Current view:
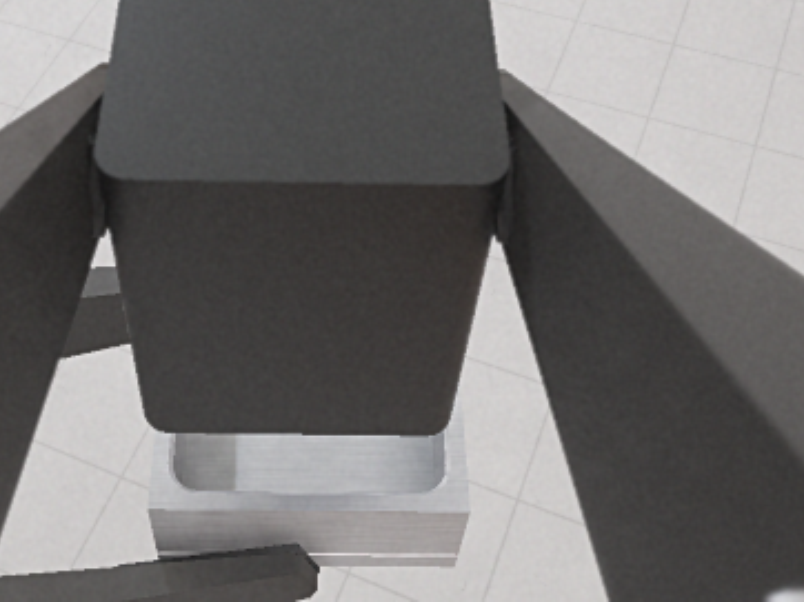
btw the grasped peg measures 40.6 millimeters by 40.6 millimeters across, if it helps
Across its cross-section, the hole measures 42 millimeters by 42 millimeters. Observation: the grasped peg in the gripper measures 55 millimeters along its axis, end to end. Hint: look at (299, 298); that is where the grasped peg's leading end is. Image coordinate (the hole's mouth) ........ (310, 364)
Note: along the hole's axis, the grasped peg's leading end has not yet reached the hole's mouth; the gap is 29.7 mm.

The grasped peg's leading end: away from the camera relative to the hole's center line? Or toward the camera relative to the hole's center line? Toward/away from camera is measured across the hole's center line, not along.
Toward
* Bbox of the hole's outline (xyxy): [170, 253, 448, 491]
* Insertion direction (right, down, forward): [-0.02, 0.66, 0.75]
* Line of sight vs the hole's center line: 28°
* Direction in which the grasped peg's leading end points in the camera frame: [-0.03, 0.66, 0.75]
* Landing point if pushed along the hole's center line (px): (298, 396)
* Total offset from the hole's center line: 6.1 mm
